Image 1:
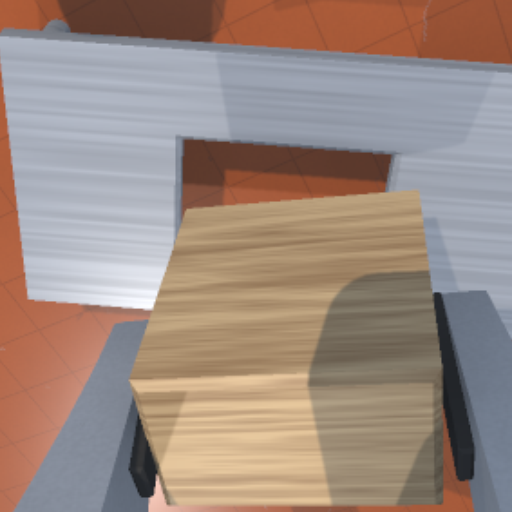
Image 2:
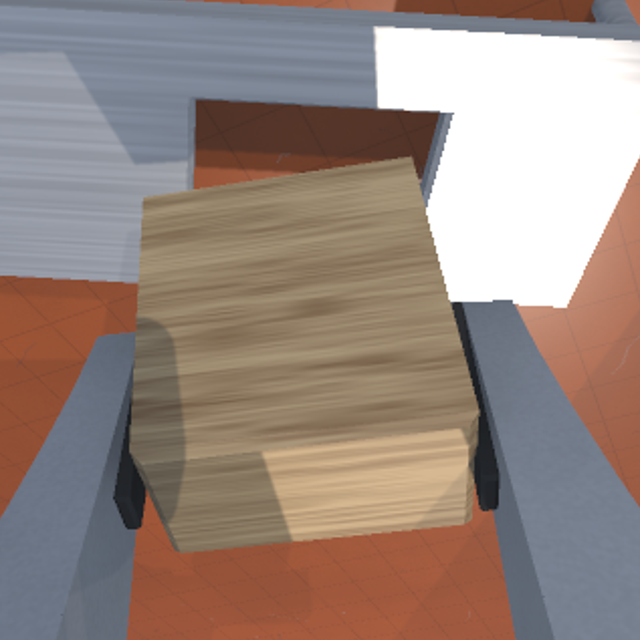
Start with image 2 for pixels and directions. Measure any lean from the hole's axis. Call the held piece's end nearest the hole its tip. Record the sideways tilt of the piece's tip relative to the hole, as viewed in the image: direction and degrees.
Left, 4°
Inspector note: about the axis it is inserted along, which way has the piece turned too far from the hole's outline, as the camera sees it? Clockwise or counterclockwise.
counterclockwise
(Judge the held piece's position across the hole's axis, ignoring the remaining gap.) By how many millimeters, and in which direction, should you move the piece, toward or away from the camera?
1.1 mm away from the camera
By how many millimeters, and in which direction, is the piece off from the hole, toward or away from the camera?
1.1 mm toward the camera
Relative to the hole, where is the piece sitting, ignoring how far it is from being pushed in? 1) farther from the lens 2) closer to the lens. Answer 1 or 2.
2
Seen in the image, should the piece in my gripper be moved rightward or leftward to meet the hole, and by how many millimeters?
Rightward, 4.6 mm
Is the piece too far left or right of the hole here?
left
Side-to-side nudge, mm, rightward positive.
4.6 mm
